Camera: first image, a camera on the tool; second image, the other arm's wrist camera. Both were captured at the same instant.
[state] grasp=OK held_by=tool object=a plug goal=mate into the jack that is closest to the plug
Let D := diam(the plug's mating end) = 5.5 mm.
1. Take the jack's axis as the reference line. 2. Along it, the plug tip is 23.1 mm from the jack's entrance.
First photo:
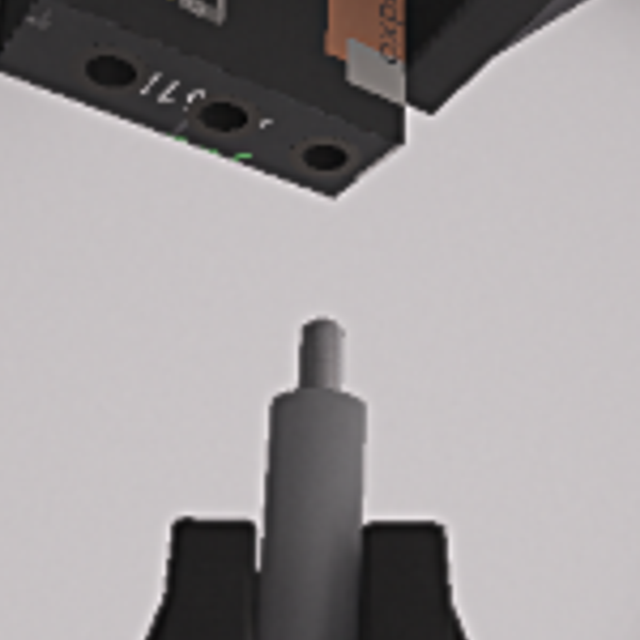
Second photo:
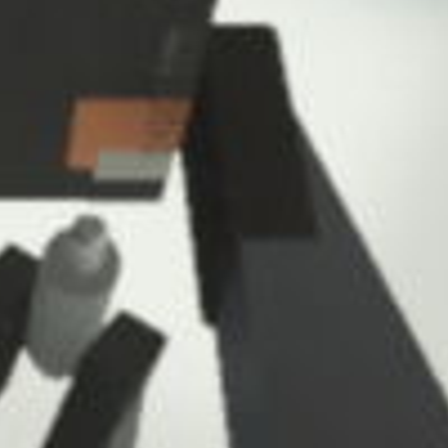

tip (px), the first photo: [323, 325]
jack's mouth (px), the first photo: [324, 157]
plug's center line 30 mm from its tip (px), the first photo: [310, 557]
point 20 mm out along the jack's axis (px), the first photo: [322, 298]
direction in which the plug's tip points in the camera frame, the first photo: [0.04, -0.95, 0.30]
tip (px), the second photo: [91, 227]
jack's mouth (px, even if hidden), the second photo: [101, 148]
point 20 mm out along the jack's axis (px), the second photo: [87, 222]
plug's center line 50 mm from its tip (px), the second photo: [55, 358]
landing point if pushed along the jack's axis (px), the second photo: [107, 141]
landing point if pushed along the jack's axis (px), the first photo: [325, 162]
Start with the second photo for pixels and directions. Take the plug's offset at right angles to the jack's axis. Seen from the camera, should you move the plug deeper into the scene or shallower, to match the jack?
Shallower
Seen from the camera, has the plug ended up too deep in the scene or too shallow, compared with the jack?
Too deep
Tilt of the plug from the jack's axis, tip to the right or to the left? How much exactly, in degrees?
right, 2°
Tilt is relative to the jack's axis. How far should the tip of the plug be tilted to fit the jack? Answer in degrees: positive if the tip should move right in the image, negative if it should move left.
-2°
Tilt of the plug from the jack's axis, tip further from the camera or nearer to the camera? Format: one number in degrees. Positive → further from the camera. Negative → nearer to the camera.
0
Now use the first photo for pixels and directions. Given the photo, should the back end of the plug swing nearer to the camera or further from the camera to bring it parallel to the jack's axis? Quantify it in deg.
0°
